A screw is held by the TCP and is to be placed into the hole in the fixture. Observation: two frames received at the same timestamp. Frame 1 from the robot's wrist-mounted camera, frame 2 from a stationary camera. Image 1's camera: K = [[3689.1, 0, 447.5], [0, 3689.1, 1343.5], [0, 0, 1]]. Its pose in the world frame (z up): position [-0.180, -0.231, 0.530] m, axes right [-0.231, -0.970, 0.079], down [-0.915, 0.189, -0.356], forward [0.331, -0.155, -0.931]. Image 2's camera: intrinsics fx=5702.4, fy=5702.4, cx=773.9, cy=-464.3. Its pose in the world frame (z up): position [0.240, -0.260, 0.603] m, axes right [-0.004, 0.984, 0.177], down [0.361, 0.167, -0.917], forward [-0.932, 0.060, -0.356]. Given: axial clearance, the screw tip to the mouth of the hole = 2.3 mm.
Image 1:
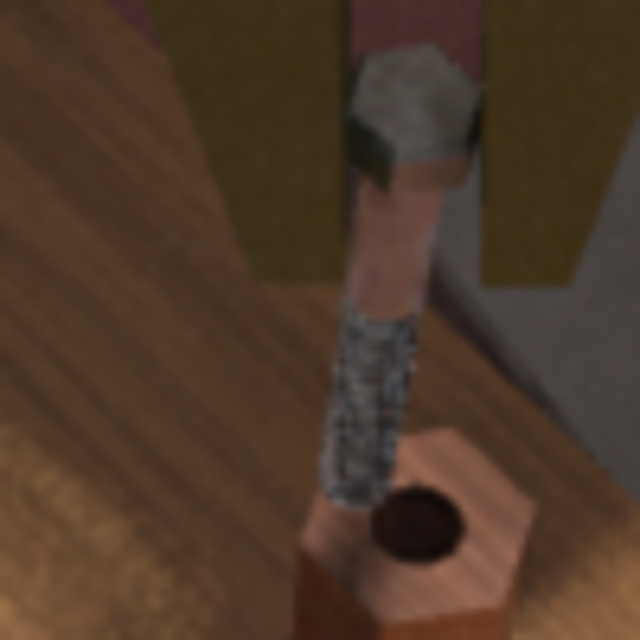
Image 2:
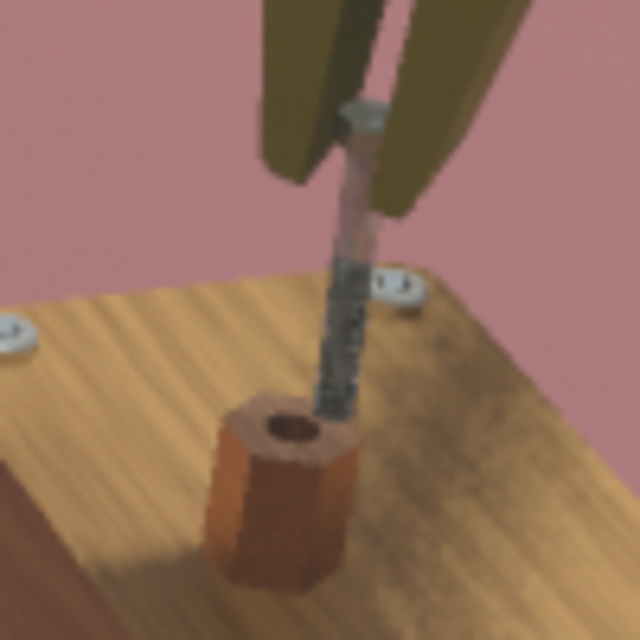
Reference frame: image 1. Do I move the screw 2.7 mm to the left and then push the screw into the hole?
No. That move goes the wrong way. Tilt the screw's top 2° to the left, pivoting on its tip. Move the screw 2.7 mm to the right. Then push it straight in.
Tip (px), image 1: (354, 480)
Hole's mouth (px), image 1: (418, 525)
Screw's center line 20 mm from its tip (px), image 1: (407, 151)
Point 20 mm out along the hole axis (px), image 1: (458, 206)
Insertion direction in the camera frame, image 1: [-0.08, 0.36, 0.93]
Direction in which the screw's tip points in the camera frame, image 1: [-0.11, 0.35, 0.93]
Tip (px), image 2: (333, 412)
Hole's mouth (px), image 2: (292, 428)
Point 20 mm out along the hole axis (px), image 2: (336, 170)
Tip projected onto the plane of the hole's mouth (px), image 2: (327, 441)
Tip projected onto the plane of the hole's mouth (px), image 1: (351, 513)
